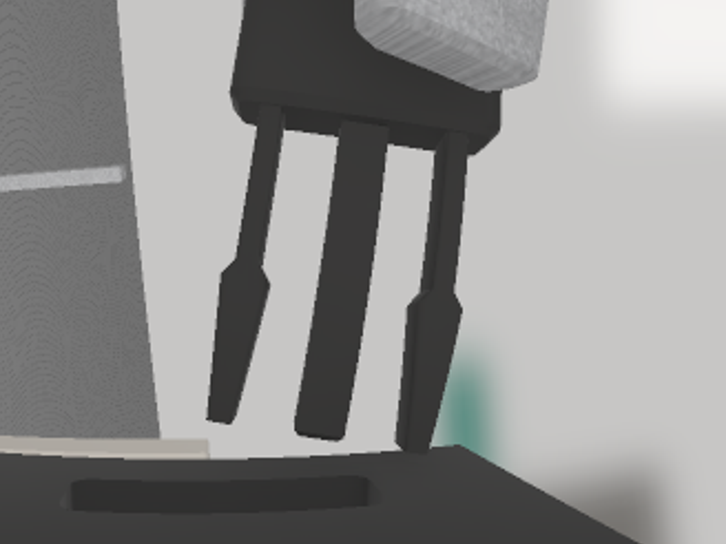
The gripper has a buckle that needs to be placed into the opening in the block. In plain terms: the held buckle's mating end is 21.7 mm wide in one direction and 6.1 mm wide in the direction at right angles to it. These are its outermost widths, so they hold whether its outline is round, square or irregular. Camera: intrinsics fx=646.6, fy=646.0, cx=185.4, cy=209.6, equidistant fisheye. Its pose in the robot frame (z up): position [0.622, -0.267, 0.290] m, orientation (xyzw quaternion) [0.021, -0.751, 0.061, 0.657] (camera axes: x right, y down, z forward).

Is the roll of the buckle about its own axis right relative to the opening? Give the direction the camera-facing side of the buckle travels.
No

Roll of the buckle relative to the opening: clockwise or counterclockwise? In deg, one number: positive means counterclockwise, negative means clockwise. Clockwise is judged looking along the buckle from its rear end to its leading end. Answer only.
-10

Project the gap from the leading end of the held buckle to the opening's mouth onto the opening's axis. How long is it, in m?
0.0019 m

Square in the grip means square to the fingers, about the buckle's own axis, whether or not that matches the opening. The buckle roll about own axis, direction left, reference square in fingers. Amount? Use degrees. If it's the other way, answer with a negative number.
27

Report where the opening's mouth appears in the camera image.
[223, 495]

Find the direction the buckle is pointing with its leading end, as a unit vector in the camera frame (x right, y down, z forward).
[-0.18, 0.97, -0.17]

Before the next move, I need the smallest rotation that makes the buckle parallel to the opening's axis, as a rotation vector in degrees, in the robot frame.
[10, 0, 5]

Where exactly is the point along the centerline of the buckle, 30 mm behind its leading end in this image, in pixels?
[364, 114]

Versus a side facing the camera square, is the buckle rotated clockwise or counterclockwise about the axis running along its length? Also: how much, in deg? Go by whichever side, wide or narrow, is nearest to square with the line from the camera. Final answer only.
Counterclockwise, 4°

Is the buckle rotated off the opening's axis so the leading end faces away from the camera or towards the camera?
Towards

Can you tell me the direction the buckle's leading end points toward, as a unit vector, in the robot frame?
[0.08, 0.97, -0.22]

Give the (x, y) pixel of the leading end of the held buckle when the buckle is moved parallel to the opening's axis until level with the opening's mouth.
[316, 455]

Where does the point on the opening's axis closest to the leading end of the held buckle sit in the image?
[223, 470]

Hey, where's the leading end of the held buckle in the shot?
[316, 434]

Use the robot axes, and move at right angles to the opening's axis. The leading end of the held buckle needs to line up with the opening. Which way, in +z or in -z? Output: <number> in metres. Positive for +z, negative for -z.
-0.0074

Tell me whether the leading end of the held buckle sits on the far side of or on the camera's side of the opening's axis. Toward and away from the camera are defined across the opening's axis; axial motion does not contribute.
Far side

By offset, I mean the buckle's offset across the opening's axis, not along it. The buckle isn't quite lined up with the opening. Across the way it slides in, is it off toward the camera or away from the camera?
away

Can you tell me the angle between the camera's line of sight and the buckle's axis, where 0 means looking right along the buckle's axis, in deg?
82°

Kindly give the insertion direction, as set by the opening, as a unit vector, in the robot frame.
[0.00, 1.00, -0.05]
